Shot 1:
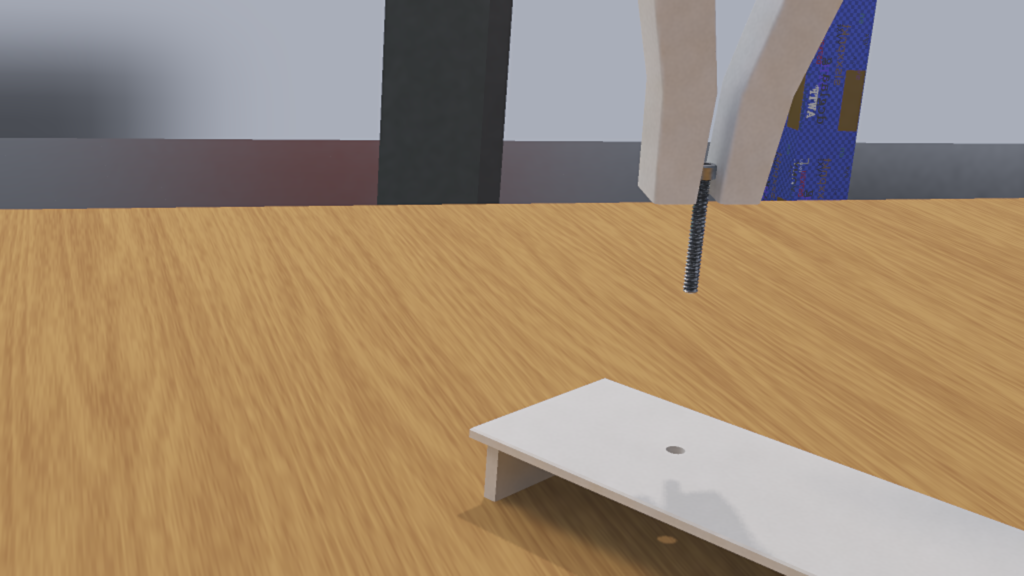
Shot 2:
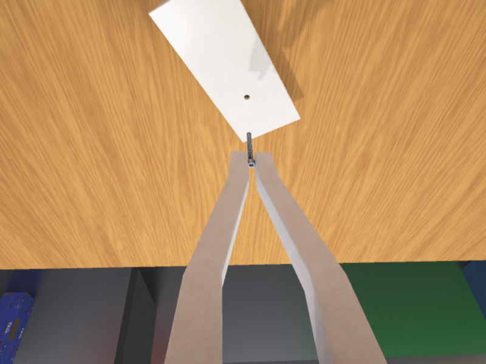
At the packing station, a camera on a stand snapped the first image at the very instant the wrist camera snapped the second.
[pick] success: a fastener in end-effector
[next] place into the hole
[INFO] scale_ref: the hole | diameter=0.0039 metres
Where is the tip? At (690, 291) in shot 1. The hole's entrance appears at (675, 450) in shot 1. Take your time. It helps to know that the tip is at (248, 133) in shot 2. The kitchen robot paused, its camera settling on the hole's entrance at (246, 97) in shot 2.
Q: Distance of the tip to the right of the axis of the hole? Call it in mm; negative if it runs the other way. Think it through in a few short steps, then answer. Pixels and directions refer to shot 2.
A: Tip at (248, 133), hole at (246, 97)
Gap along the axis ≈ 32.4 mm
Pushed straight in, it lands at (246, 99)
Its miss has a component of 0.7 px left
Scale that way ≈ 1.57 px/mm
Offset = 0.7 / 1.57 = 0.4 mm
So: -0.4
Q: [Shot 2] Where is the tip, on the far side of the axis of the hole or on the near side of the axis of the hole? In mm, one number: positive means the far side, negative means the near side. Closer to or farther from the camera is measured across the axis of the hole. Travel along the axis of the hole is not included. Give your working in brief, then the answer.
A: Shot 2: tip at (248, 133), hole at (246, 97)
Shot 1: tip at (690, 291), hole at (675, 450)
Let g be the gap along the axis, d the offset away from shot 2's camera, and s the offset to the right in shot 2
s ≈ -0.4 mm
In shot 2 it looks 20.5 mm out along the axis: 0.59 g + 0.81 d = 20.5
In shot 1 it looks 30.4 mm out along the axis: 0.92 g + 0.33 d - 0.22 s = 30.4
Solving: g = 32.3 mm, d = 1.8 mm
So: +1.8
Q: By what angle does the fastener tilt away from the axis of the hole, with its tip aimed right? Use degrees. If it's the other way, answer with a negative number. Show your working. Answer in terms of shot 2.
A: Tip at (248, 133)
20 mm back along its center line: (250, 158)
If it were straight, that would be at (250, 158)
The difference has a component of 0.0 px left
At about 1.85 px/mm, that's 0.0 / 1.85 = 0.0 mm
Its rear end leans asin(0.0 / 20) = 0° that way
So: 0
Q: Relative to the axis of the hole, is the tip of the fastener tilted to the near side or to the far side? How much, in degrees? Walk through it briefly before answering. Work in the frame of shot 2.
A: If it were straight, the fastener would be seen about 42° from end-on
It's seen about 42° from end-on
Its rear end leans 42 - 42 = 0°
So: 0 deg
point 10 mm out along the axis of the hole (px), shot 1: (680, 403)
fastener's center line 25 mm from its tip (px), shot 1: (704, 163)
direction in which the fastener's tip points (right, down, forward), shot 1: [-0.07, 0.95, 0.29]
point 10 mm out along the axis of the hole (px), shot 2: (247, 107)
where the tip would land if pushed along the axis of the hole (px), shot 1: (672, 445)
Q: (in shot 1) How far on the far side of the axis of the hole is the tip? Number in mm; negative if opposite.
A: +1.8
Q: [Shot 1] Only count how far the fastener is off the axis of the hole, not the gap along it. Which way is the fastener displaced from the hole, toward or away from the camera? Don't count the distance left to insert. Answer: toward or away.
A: away
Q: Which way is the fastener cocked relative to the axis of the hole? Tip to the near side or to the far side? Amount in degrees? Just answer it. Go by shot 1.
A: 0 deg
